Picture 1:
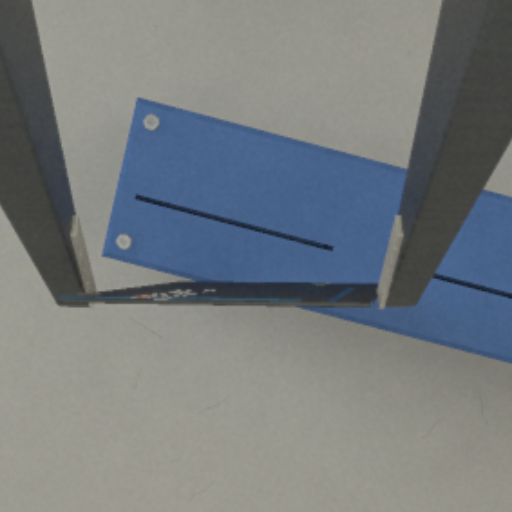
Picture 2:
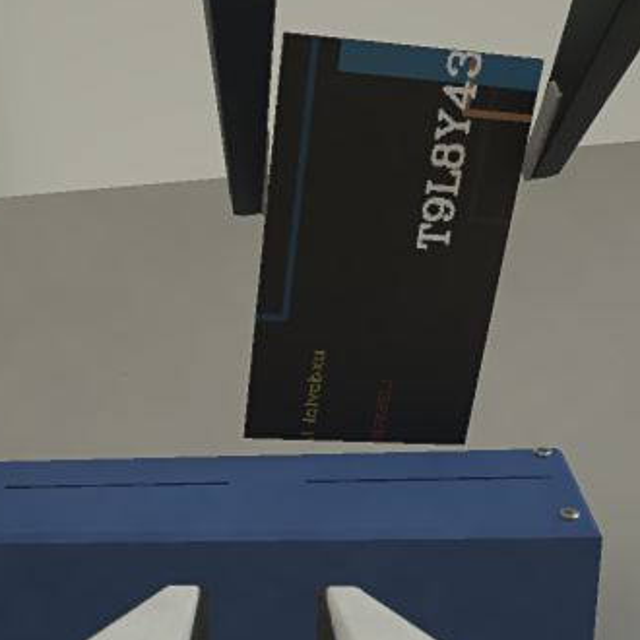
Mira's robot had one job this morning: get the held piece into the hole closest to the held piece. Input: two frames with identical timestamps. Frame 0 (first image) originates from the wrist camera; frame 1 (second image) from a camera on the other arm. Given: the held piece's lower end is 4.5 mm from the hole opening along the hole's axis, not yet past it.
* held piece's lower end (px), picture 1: (280, 284)
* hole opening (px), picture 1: (234, 222)
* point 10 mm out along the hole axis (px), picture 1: (233, 223)
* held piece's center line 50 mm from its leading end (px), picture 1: (246, 292)
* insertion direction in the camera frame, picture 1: [0.03, -0.20, 0.98]
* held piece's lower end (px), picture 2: (356, 441)
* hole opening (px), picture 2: (426, 479)
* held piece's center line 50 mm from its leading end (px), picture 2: (388, 228)
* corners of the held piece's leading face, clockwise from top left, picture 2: (249, 437), (457, 444), (459, 445), (249, 439)
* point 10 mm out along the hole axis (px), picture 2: (426, 438)
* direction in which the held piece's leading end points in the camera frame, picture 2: [-0.09, 0.90, 0.42]
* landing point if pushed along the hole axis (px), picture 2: (356, 459)
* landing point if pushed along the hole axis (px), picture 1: (279, 282)
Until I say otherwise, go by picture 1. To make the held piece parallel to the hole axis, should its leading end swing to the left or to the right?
left
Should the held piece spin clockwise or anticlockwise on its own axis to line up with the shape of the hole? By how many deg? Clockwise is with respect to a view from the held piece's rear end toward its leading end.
clockwise, 15°
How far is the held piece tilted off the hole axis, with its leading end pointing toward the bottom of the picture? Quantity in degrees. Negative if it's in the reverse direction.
2
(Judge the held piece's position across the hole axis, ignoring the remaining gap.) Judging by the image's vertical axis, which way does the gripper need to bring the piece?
Up
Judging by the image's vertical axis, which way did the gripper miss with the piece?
Down
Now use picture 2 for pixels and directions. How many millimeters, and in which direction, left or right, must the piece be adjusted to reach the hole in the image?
15.9 mm, right
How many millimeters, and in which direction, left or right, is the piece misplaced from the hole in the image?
15.9 mm, left
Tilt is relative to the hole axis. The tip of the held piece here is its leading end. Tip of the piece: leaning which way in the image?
Left
